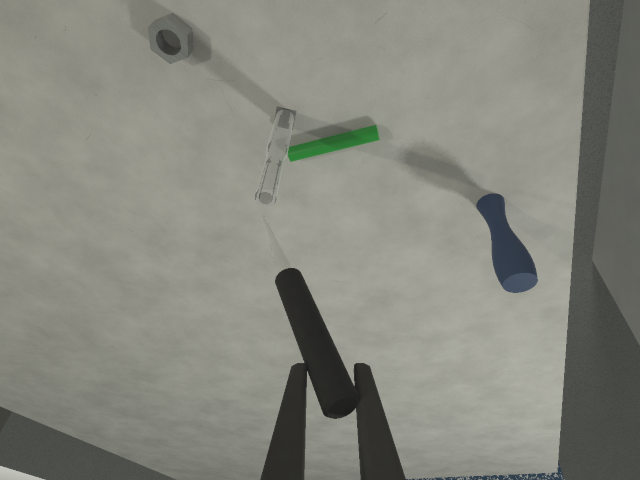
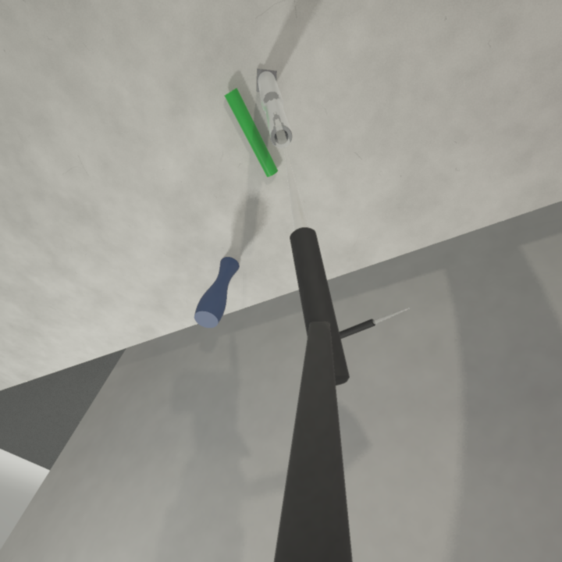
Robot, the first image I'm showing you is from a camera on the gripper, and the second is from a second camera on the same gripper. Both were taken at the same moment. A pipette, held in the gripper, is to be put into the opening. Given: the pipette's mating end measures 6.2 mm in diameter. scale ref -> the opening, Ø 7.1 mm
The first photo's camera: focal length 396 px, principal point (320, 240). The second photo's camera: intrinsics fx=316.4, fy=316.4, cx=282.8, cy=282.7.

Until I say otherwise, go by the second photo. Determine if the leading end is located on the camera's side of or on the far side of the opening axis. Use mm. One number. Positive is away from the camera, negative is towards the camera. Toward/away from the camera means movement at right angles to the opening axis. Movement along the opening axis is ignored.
0.2
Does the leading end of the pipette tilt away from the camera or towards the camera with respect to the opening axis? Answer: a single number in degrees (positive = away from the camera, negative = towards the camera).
-18.1
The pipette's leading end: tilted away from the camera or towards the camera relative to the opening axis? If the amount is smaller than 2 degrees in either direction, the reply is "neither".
Towards
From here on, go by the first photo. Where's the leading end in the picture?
(261, 214)
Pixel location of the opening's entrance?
(265, 198)
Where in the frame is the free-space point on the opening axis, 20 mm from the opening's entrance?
(260, 217)
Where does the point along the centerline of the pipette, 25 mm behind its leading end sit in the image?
(273, 242)
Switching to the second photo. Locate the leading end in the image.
(285, 149)
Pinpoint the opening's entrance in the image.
(281, 137)
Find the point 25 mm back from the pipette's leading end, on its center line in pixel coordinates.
(293, 188)
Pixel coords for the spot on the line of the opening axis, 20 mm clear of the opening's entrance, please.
(285, 151)
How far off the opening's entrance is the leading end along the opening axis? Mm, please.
17.2 mm
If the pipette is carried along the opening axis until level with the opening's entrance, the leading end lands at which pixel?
(281, 137)
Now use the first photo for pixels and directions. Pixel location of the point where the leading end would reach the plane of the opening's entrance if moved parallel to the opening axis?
(265, 197)
